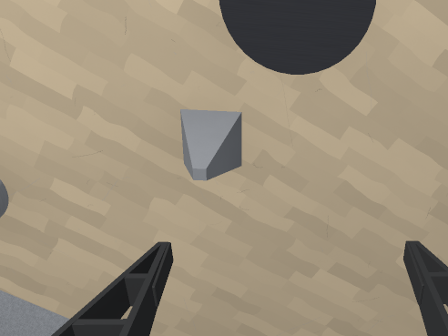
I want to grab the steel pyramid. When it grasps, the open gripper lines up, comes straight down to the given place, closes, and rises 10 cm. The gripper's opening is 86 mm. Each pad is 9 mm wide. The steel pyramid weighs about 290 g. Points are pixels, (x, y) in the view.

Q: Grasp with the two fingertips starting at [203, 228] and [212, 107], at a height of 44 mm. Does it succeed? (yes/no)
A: yes
